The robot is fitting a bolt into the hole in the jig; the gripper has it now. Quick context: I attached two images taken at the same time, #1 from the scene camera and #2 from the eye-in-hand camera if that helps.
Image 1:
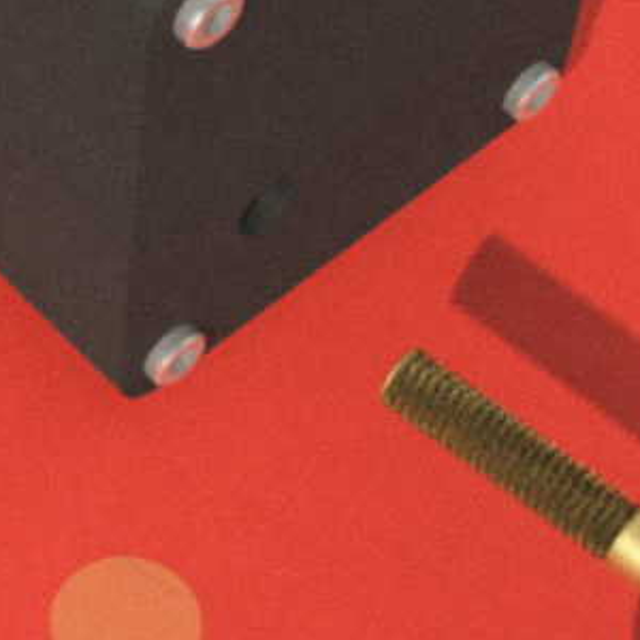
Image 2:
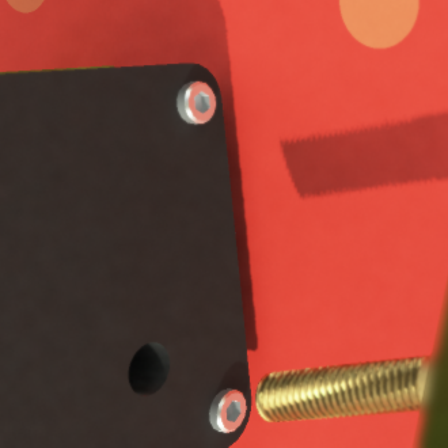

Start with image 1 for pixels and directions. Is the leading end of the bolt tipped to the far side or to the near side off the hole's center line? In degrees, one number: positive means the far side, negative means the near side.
-7

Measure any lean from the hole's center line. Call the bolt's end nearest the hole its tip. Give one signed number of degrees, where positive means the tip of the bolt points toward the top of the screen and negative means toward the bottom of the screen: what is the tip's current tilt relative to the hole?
-7

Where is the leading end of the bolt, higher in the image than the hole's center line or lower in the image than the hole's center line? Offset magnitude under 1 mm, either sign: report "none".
lower

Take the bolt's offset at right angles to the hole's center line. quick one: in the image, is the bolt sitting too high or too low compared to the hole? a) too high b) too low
b
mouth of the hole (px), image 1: (266, 207)
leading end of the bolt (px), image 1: (398, 373)
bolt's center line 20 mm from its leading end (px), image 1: (598, 517)
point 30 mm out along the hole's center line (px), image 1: (521, 442)
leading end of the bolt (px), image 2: (270, 397)
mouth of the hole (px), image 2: (149, 369)
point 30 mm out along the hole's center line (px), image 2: (340, 393)
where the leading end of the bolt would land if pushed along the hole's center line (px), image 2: (160, 382)
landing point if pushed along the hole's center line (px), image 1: (244, 231)

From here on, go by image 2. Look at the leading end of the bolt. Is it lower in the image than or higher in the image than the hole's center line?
lower

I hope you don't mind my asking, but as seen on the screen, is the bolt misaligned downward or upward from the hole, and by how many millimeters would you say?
Downward, 1.4 mm
